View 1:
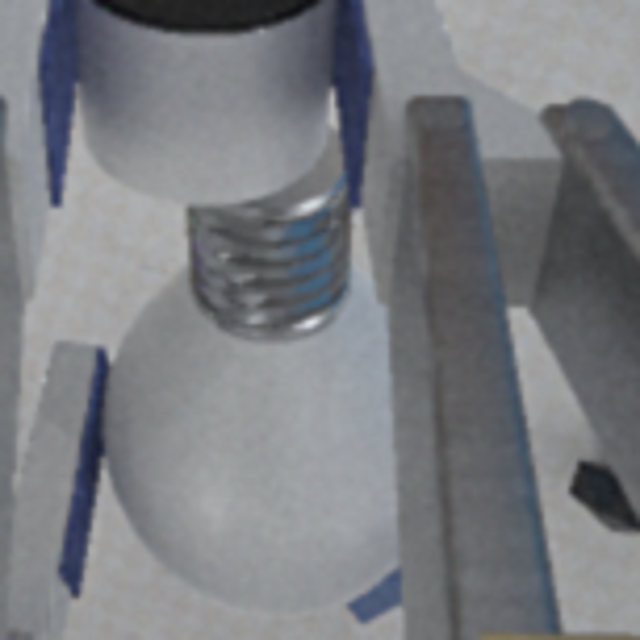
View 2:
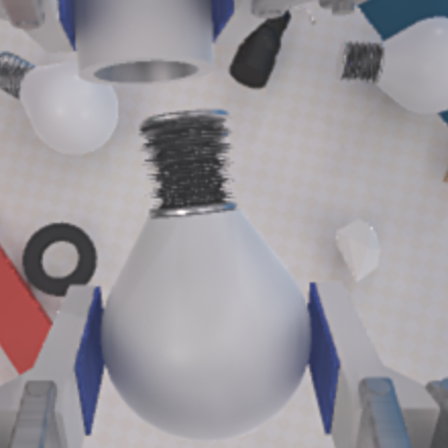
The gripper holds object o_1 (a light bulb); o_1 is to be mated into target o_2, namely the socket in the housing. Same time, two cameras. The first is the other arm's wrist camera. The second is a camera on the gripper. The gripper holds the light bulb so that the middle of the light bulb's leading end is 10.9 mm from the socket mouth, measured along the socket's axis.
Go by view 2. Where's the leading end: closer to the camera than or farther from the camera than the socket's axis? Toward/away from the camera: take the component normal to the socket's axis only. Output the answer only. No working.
Farther
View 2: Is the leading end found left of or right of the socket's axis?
Right
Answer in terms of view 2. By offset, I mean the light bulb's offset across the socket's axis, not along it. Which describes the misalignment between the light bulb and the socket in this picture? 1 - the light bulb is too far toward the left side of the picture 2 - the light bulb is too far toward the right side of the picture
2
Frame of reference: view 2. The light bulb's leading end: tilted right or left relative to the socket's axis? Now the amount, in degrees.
Left, 2.6 deg
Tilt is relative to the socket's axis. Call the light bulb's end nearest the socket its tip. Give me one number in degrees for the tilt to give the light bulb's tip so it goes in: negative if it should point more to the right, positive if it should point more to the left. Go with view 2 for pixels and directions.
-2.6°
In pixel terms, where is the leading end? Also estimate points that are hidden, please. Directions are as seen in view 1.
(267, 154)
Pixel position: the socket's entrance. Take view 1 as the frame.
(204, 118)
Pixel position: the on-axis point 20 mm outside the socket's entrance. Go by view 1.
(203, 222)
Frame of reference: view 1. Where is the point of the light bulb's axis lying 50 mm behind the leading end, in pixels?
(271, 380)
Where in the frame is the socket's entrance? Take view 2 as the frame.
(146, 72)
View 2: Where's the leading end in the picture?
(183, 117)
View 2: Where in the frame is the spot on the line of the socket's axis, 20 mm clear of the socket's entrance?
(151, 151)
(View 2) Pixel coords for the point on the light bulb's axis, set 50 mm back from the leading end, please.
(201, 298)
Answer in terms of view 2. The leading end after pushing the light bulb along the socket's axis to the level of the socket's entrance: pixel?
(181, 75)
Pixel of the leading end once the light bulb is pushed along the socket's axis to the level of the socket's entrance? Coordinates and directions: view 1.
(269, 96)
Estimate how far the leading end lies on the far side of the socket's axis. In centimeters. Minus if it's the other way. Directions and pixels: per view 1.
0.55
